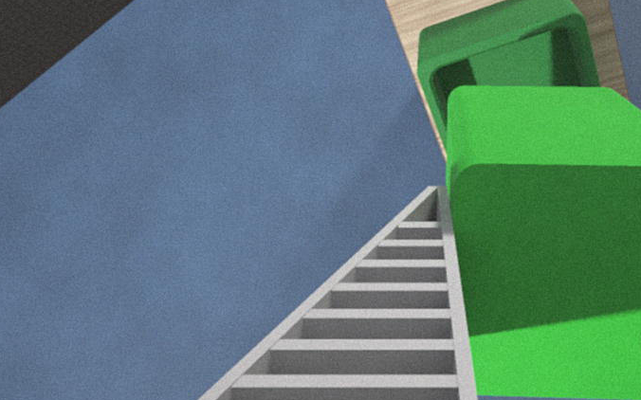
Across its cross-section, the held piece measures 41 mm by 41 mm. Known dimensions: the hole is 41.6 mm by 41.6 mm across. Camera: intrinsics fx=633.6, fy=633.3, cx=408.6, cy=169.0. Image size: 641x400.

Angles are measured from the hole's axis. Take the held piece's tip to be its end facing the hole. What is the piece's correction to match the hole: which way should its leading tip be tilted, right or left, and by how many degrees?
Right, 3 degrees
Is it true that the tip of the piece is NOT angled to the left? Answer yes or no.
no
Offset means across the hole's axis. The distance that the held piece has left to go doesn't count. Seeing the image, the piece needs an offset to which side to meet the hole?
The right
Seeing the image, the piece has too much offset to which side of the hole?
The left
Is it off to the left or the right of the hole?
left
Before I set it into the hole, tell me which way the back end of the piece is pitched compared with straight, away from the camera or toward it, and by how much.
Toward the camera by 10°
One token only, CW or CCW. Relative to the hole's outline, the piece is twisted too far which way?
CW
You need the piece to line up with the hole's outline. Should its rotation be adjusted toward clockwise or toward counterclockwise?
It should be adjusted toward counterclockwise.
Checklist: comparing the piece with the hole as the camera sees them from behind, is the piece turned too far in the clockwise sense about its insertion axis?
Yes
